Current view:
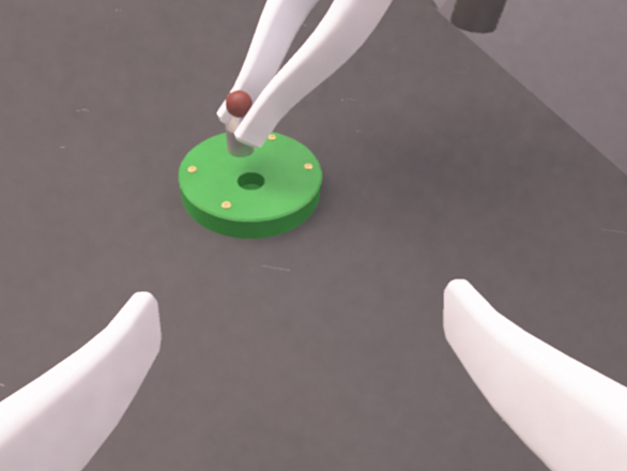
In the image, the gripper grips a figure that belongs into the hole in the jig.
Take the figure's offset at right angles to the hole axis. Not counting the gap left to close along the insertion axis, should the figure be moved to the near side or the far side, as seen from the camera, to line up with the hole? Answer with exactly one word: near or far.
near
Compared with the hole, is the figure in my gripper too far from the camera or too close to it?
It's too far from the camera.
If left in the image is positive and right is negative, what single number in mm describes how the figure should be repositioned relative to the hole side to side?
-5.1 mm
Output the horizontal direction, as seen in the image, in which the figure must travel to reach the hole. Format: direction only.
right
